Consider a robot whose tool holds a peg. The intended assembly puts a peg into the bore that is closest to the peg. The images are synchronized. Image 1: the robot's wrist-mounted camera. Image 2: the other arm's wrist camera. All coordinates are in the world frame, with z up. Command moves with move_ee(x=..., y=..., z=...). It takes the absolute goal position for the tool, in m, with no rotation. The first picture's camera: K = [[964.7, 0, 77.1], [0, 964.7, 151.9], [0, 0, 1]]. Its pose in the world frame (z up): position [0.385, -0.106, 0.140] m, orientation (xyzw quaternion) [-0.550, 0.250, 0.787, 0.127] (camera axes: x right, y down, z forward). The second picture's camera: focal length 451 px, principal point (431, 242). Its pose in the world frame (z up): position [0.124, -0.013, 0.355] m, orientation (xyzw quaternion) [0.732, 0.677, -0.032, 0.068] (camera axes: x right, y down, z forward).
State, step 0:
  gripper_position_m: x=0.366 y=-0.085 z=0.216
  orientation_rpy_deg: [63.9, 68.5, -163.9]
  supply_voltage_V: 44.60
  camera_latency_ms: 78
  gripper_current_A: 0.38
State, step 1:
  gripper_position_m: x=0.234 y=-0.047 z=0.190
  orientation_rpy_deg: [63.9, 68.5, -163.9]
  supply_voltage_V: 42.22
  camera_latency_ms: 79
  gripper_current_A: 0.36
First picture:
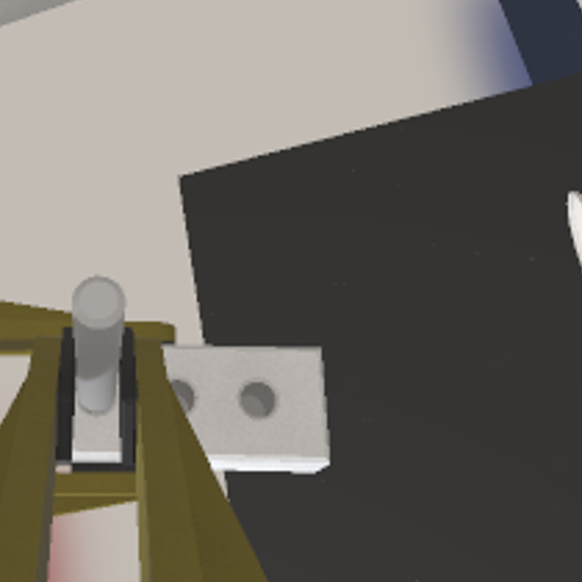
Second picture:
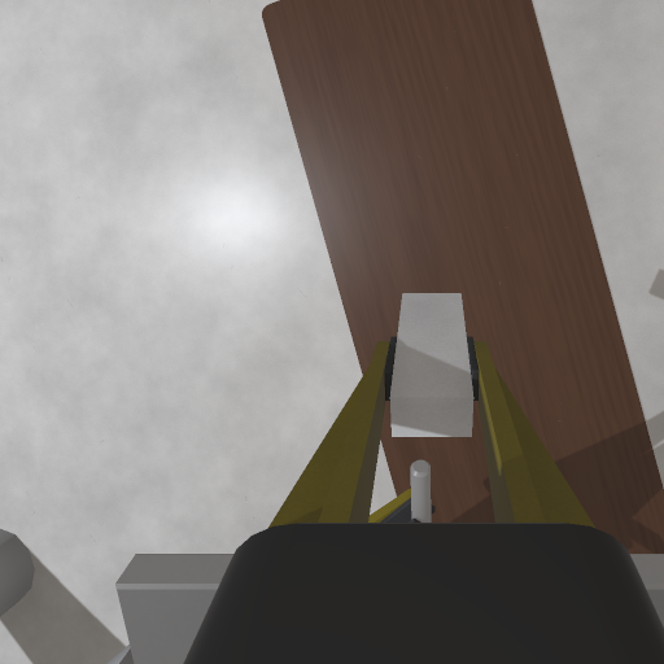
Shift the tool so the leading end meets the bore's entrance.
move_ee(x=0.210, y=-0.039, z=0.198)
